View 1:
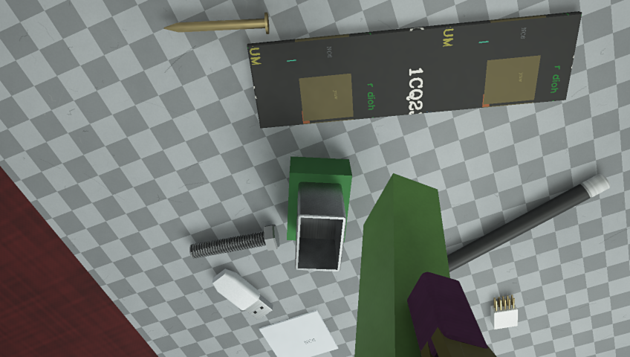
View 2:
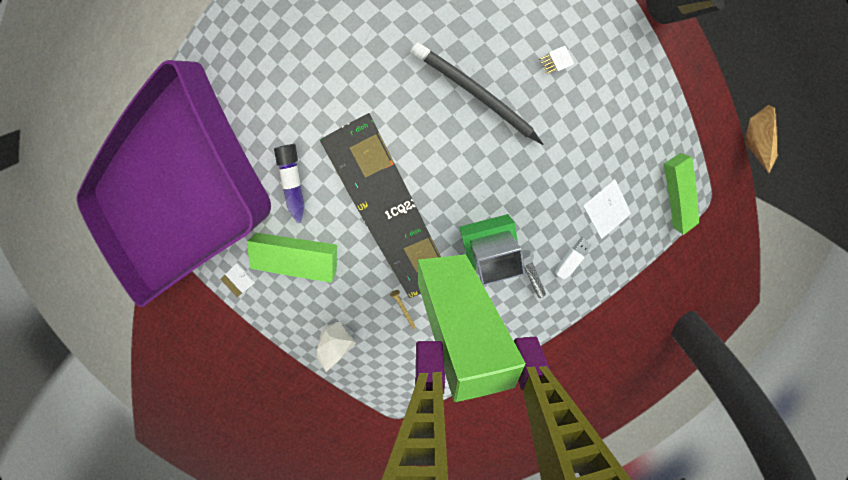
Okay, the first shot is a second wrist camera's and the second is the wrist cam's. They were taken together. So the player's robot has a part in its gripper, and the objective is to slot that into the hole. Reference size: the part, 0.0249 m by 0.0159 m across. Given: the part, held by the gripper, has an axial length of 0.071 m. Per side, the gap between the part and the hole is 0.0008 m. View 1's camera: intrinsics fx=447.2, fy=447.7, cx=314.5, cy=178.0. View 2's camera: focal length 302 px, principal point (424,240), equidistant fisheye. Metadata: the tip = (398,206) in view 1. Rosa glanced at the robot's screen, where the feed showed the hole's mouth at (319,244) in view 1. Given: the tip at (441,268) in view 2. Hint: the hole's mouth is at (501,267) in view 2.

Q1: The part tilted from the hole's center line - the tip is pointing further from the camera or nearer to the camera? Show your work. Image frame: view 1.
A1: Tip at (398,206)
50 mm back along its center line: (402,332)
If it were straight, that would be at (436,315)
The difference has a component of 15.4 px further from the camera
At about 2.85 px/mm, that's 15.4 / 2.85 = 5.4 mm
Its rear end leans asin(5.4 / 50) = 6° that way, so its tip points nearer to the camera
=> Nearer
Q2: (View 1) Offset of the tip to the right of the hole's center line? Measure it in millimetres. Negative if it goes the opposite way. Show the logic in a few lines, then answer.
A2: Tip at (398,206), hole at (319,244)
Gap along the axis ≈ 22.9 mm
Pushed straight in, it lands at (388,174)
Its miss has a component of 78.9 px to the right
Scale that way ≈ 2.47 px/mm
Offset = 78.9 / 2.47 = 31.9 mm
=> 31.9
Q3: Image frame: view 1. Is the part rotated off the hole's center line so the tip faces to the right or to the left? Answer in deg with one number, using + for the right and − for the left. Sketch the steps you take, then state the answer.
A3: Tip at (398,206)
50 mm back along its center line: (402,332)
If it were straight, that would be at (436,315)
The difference has a component of 35.1 px to the left
At about 4.04 px/mm, that's 35.1 / 4.04 = 8.7 mm
Its rear end leans asin(8.7 / 50) = 10° that way, so its tip points to the right
=> 10
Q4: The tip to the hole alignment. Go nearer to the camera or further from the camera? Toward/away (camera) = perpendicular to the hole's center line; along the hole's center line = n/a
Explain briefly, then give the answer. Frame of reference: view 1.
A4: View 1: tip at (398,206), hole at (319,244)
View 2: tip at (441,268), hole at (501,267)
Let g be the gap along the axis, d the offset away from view 1's camera, and s the offset to the right in view 1
s ≈ 31.9 mm
In view 1 it looks -11.7 mm out along the axis: 0.6 g + 0.79 d - 0.11 s = -11.7
In view 2 it looks -28.5 mm across the axis (right is positive): 1.0 d - 0.02 s = -28.5
Solving: g = 23.0 mm, d = -27.9 mm
=> Further
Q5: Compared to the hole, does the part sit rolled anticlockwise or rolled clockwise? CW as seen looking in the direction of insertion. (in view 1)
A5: Clockwise
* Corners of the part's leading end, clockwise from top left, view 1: (394,174), (434,188), (403,235), (366,222)
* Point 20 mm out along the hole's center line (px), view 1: (321,276)
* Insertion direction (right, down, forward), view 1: [-0.02, -0.48, 0.88]
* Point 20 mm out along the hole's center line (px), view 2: (510,285)
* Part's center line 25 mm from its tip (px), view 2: (454,300)
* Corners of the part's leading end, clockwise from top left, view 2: (419,259), (463,254), (461,277), (419,282)
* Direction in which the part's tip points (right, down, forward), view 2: [-0.20, -0.51, 0.84]
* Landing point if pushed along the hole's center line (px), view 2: (438,248)
